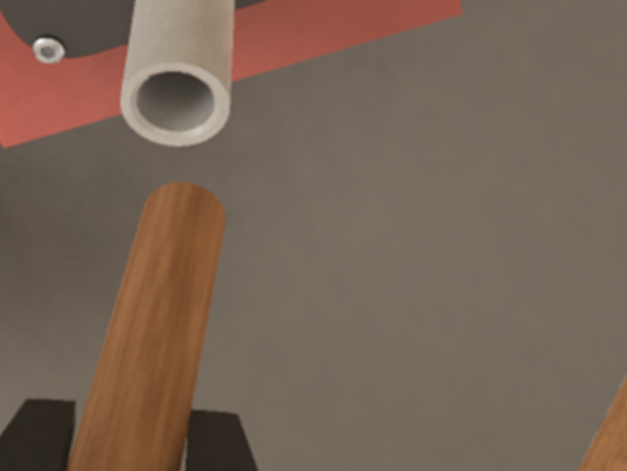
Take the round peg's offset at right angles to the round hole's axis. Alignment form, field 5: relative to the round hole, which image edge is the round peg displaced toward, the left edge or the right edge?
Right edge
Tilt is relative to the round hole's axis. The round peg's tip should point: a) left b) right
a
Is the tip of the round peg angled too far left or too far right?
Too far right
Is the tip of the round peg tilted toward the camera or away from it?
away
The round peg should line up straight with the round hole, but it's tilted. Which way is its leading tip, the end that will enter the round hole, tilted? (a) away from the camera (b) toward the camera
a
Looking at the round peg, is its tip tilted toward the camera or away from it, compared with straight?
away
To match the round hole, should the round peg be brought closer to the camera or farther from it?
Closer
